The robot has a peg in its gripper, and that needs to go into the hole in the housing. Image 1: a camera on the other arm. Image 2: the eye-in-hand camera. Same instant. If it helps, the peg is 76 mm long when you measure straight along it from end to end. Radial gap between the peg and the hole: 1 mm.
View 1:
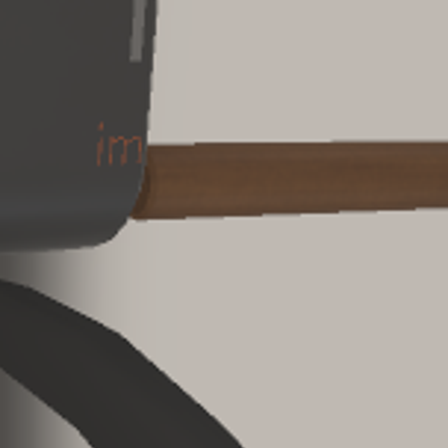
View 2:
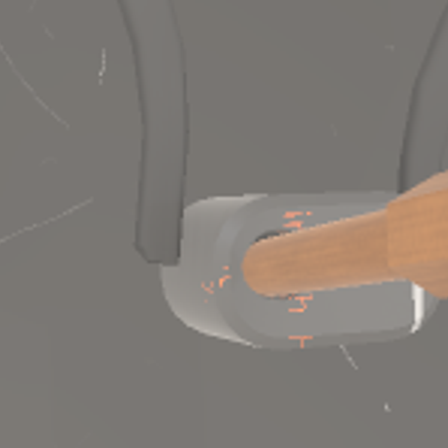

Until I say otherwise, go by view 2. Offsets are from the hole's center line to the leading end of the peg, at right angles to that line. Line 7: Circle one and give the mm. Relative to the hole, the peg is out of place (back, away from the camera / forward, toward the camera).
Forward, toward the camera, 2.8 mm
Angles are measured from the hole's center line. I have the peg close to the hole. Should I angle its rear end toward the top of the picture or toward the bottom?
Bottom
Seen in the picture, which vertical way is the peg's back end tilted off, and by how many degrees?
Up, 5°
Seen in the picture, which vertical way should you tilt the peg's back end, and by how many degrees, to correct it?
Down, 5°
